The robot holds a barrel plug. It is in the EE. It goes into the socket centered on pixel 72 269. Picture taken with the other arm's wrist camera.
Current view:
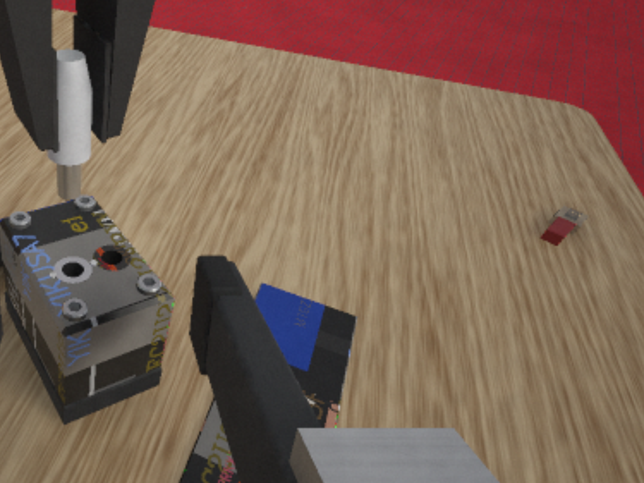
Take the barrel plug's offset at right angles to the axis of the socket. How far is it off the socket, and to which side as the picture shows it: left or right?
1.1 mm to the left
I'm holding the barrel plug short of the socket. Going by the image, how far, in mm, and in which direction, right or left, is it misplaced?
1.1 mm, left
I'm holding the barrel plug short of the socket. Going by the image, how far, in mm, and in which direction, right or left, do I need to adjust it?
1.1 mm, right
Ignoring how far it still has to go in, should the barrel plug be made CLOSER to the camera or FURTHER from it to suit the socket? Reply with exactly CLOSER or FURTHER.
FURTHER
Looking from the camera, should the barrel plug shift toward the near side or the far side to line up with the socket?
Far side
